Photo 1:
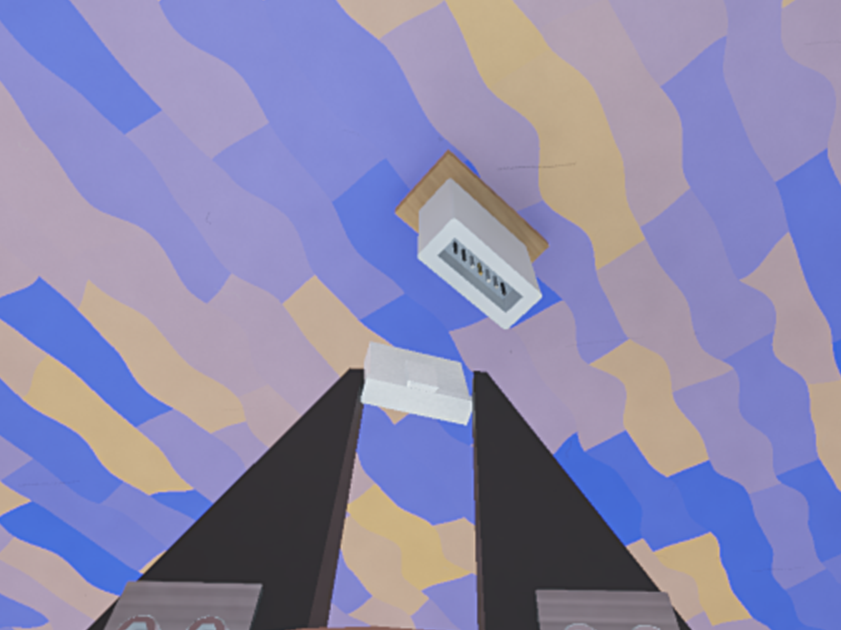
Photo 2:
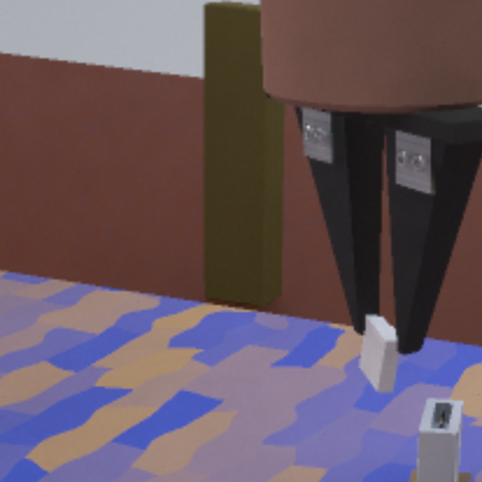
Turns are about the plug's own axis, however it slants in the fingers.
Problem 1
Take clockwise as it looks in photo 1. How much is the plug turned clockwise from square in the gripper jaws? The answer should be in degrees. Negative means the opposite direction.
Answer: 16
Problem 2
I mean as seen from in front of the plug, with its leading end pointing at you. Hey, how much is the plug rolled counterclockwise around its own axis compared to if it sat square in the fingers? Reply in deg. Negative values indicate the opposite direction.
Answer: 16
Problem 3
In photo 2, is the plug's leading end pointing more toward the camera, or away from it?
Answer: Away
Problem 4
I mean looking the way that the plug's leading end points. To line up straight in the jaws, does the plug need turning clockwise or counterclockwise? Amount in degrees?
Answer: 16 deg counterclockwise
